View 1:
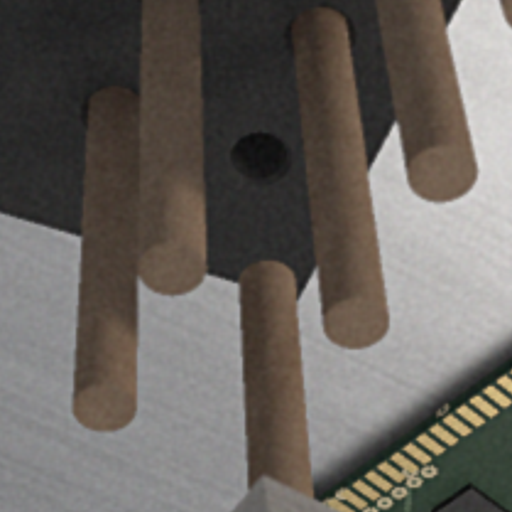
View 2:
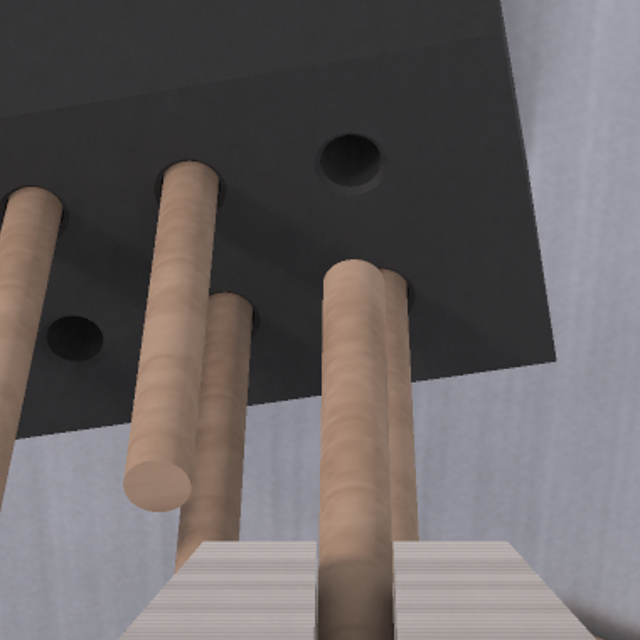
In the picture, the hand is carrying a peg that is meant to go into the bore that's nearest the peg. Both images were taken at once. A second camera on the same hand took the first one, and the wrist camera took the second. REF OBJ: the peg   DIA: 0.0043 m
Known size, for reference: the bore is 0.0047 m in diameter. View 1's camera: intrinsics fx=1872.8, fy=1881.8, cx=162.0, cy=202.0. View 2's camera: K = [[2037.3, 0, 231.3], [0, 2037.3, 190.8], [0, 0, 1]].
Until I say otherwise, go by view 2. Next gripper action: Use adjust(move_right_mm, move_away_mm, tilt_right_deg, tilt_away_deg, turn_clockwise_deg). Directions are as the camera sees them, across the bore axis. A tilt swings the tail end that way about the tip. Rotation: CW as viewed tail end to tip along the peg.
adjust(-0.1, 0.0, 0, 0, 0)
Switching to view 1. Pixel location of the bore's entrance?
(258,158)
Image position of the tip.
(266,283)
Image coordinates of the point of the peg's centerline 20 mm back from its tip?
(279,471)
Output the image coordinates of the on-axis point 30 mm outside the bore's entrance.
(276,410)
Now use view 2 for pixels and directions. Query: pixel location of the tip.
(354,284)
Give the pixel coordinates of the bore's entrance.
(350,164)
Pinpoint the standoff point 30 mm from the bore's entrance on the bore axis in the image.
(353,412)
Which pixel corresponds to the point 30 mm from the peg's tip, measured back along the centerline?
(355,590)
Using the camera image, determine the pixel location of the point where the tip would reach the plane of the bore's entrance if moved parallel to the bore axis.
(352,163)
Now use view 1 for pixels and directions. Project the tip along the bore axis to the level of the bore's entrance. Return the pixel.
(258,160)
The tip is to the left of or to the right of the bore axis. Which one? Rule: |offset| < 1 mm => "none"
none
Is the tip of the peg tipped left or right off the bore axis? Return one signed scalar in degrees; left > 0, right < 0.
0
